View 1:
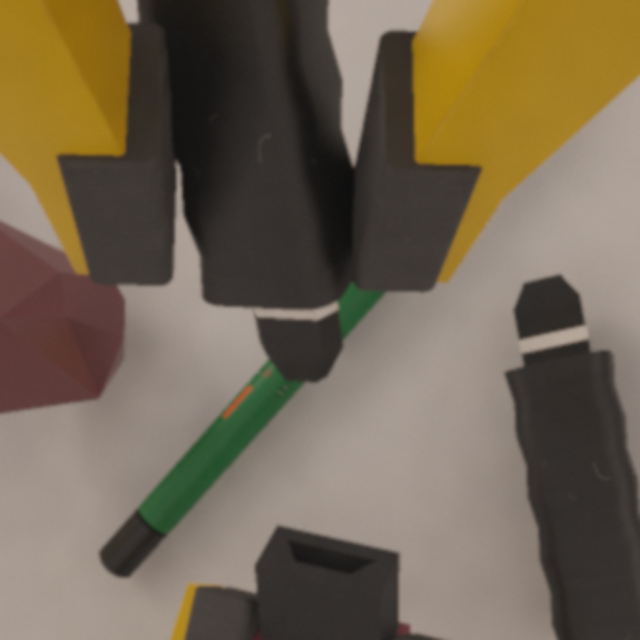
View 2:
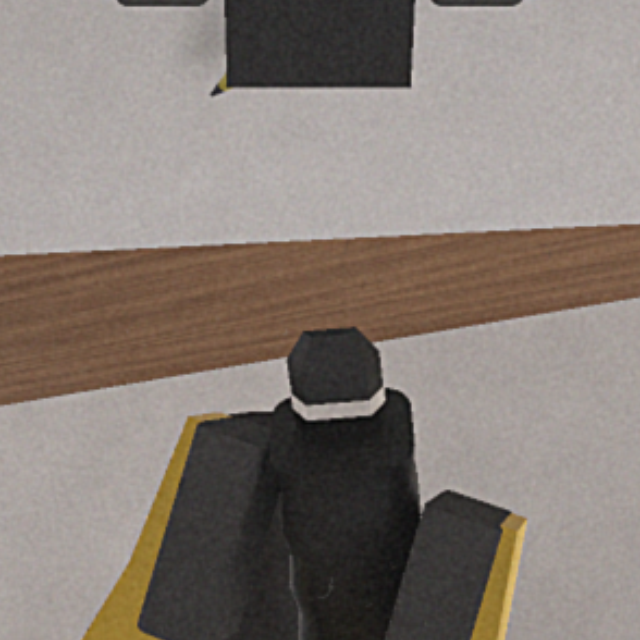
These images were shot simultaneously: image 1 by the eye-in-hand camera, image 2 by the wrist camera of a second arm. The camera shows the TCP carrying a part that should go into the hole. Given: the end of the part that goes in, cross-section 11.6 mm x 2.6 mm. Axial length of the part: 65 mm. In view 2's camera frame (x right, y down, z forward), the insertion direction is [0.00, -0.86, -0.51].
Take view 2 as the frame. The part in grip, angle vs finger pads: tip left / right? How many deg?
Left, 11.4°
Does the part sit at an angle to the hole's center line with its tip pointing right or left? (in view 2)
Left
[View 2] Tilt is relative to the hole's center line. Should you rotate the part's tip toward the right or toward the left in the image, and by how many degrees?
Toward the right, 6.6°
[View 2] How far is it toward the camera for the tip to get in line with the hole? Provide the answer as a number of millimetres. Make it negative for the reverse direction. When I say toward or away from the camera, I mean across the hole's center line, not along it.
-2
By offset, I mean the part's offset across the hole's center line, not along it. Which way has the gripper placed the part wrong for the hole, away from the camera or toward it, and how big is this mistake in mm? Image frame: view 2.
Toward the camera, 2 mm.
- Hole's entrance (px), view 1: (327, 558)
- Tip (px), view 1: (302, 378)
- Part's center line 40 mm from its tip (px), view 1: (247, 73)
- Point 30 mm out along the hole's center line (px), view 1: (320, 395)
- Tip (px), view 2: (329, 332)
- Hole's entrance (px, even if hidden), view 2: (318, 70)
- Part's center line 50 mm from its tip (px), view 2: (365, 623)
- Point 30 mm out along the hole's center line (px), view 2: (316, 297)
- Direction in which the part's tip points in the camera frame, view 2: [-0.11, -0.86, -0.50]
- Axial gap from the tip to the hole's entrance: 34 mm
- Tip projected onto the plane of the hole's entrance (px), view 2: (333, 77)
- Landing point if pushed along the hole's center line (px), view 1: (312, 565)
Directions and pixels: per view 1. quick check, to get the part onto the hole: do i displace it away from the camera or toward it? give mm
away from the camera, 1 mm
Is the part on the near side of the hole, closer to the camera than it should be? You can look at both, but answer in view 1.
Yes
